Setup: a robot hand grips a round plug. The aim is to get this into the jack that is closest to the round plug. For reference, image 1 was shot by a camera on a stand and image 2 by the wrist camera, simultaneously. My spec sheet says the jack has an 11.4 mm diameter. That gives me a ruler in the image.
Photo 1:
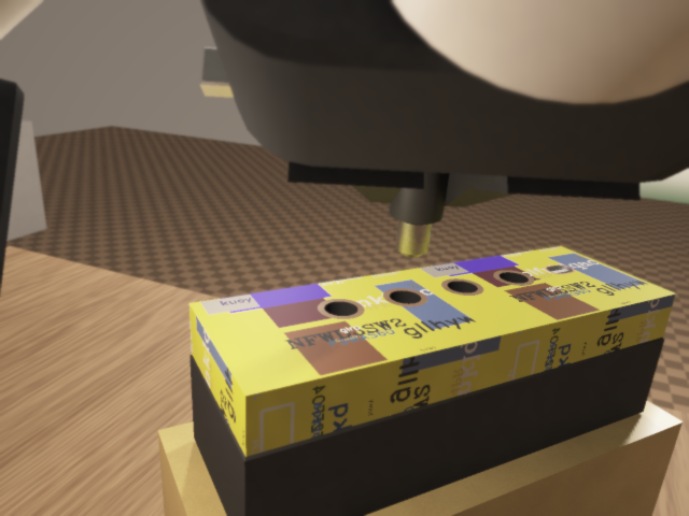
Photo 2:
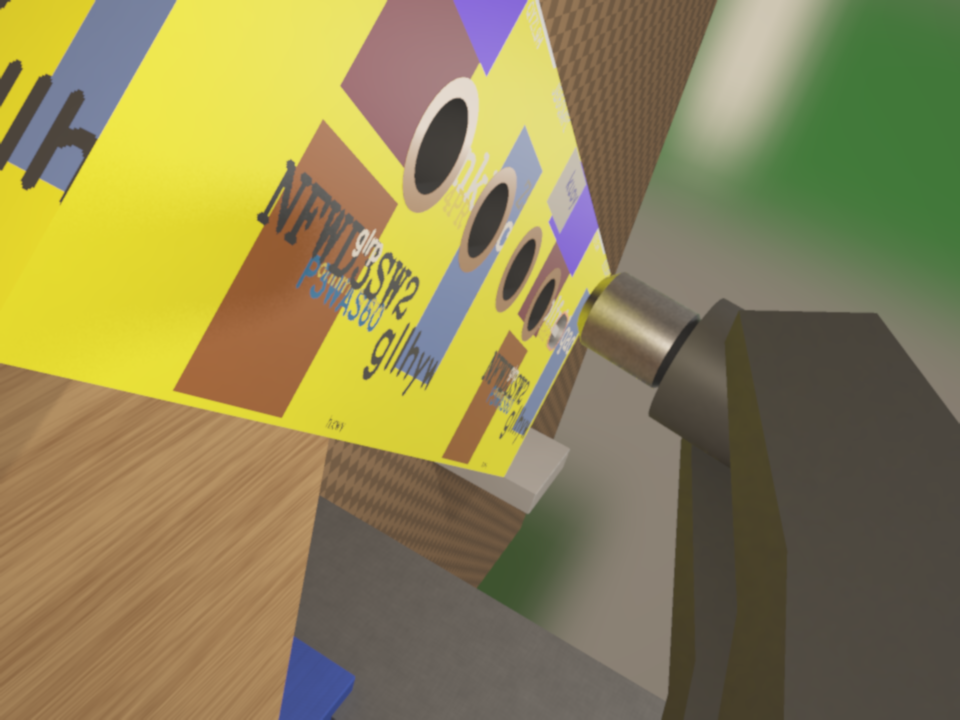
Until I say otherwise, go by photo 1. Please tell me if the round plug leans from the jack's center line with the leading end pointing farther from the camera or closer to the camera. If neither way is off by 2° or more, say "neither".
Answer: farther
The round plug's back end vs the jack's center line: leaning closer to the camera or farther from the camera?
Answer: closer
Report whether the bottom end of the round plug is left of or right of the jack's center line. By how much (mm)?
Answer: 0 mm
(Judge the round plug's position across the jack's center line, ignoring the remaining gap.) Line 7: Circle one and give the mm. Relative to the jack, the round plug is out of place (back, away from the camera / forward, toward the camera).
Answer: Forward, toward the camera, 5 mm
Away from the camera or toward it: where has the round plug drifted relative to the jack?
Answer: Toward it
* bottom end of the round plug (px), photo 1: (411, 251)
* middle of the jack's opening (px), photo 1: (405, 297)
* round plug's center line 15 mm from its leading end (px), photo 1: (416, 210)
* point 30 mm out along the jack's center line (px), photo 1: (413, 216)
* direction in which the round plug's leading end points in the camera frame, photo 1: [-0.05, 0.88, 0.48]
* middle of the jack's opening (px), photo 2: (488, 220)
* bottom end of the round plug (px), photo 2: (593, 302)
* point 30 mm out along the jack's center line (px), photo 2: (686, 312)
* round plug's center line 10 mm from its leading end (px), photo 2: (659, 341)
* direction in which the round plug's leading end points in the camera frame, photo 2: [-0.79, -0.52, 0.34]
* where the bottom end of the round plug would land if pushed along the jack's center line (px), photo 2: (468, 243)
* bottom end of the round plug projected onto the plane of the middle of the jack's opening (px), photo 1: (405, 303)
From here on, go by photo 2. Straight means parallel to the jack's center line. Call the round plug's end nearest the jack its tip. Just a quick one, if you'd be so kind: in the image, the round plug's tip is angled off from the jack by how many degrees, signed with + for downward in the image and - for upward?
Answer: -5°
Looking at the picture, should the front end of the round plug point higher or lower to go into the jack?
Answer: lower
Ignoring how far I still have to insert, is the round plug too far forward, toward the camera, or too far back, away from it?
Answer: It's too far forward.
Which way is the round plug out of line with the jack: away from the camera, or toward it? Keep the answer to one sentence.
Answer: It is out of line toward the camera.
